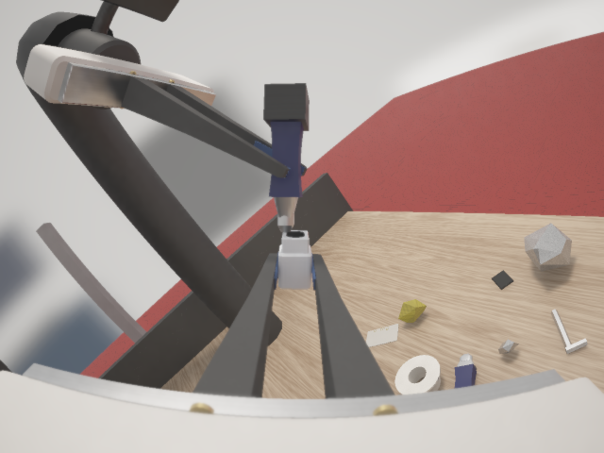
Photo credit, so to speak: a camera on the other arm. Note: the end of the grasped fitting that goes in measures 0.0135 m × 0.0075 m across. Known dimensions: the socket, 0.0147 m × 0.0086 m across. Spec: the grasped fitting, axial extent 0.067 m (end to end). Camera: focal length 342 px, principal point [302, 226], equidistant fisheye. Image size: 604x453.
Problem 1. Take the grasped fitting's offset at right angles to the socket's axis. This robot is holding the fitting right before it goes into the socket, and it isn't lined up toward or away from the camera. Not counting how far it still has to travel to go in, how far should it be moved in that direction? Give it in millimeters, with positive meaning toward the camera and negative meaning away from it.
+3.6 mm
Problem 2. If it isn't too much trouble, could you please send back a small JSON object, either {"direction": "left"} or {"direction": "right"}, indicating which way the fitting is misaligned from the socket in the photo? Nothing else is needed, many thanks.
{"direction": "left"}
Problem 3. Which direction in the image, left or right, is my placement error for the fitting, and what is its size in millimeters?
Left, 4.5 mm
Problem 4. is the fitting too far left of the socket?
yes
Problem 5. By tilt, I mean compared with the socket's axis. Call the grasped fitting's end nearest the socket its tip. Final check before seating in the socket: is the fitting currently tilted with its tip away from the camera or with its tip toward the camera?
It is tilted with its tip 5° toward the camera.
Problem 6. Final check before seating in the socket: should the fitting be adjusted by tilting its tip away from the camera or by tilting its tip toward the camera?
It should be adjusted by tilting its tip 5° away from the camera.
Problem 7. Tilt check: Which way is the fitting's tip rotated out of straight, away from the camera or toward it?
The tip is rotated 5° toward the camera.
